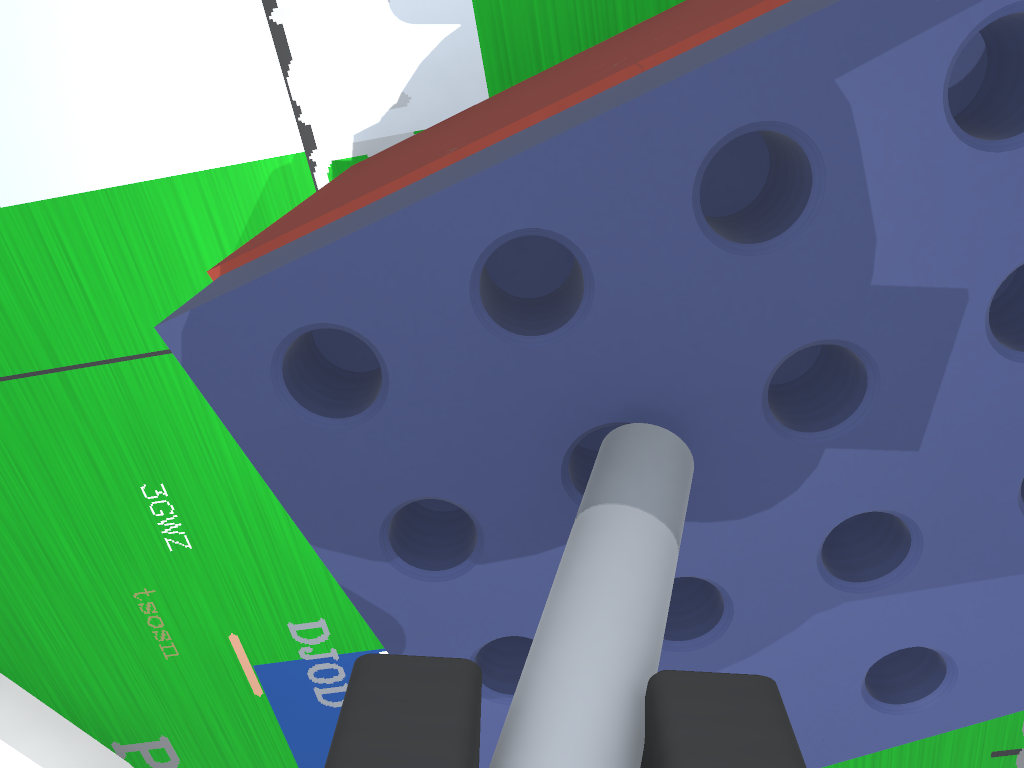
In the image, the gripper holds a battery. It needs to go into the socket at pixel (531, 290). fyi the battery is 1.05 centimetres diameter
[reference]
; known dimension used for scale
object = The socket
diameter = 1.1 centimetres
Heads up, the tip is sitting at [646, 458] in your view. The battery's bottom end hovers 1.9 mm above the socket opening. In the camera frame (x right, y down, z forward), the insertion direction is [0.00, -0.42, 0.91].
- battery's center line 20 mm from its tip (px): [609, 600]
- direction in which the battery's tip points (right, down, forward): [0.31, -0.56, 0.77]
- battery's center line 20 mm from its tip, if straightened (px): [685, 579]
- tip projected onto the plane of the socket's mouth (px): [643, 449]
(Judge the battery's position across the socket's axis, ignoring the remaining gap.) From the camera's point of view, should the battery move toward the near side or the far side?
Toward the near side.
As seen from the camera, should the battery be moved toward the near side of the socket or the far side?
near
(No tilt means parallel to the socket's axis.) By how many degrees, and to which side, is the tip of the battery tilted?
20° to the right
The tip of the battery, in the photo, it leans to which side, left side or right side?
right
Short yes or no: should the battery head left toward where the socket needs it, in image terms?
Yes
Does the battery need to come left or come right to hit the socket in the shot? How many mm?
Left, 7.8 mm
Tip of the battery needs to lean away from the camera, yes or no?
Yes
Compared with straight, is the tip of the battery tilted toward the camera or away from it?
The tip is tilted 6° toward the camera.
